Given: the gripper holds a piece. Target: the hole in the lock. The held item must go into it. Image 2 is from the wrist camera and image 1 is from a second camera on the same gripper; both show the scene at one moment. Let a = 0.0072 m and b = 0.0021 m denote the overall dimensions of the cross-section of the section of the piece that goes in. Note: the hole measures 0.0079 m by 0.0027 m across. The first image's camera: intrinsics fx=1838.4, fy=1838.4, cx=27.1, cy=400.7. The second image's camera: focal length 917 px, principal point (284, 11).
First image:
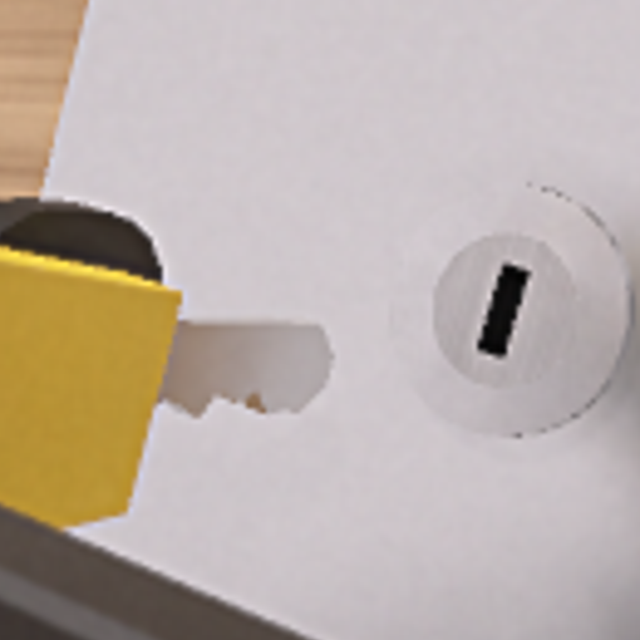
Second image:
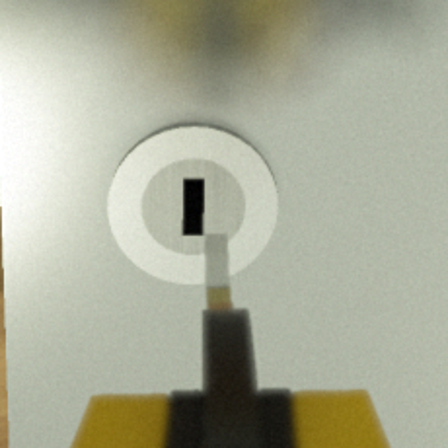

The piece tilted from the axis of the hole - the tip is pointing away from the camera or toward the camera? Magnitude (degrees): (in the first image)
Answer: Toward, 2°
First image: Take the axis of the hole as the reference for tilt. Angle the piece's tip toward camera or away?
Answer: away
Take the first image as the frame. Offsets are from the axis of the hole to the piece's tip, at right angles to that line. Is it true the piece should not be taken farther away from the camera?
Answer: Yes
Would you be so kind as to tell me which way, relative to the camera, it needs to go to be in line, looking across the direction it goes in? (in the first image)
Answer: Toward the camera
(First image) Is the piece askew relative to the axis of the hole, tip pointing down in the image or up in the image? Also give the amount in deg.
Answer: Up, 1°
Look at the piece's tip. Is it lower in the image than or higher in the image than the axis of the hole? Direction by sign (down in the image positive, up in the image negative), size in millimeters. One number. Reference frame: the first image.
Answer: 5.1
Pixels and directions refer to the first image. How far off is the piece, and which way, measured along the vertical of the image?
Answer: 5.1 mm toward the bottom
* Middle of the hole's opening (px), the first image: (503, 310)
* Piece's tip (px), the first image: (319, 366)
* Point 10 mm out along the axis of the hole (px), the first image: (450, 307)
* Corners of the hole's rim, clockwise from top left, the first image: (502, 261), (531, 270), (504, 359), (475, 350)
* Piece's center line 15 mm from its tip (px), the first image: (207, 367)
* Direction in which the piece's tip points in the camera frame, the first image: [0.65, -0.02, 0.76]
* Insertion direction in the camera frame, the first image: [0.63, -0.01, 0.78]
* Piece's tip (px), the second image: (215, 251)
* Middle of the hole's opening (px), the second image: (193, 207)
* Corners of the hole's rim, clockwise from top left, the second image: (183, 178), (204, 178), (203, 235), (182, 235)
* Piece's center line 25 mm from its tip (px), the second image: (223, 405)
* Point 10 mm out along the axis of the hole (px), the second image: (191, 244)
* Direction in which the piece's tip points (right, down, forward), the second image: [-0.10, -0.20, 0.97]
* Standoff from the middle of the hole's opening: 23.5 mm
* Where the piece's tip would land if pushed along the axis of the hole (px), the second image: (215, 163)
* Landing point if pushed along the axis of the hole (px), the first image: (455, 368)
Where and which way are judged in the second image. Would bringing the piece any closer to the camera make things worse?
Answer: Yes
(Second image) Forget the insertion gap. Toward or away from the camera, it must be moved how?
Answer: Away from the camera
